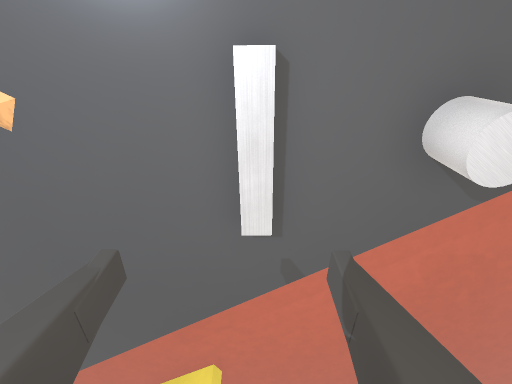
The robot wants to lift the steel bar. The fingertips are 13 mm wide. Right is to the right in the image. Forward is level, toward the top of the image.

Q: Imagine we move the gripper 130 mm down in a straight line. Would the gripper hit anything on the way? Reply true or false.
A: false
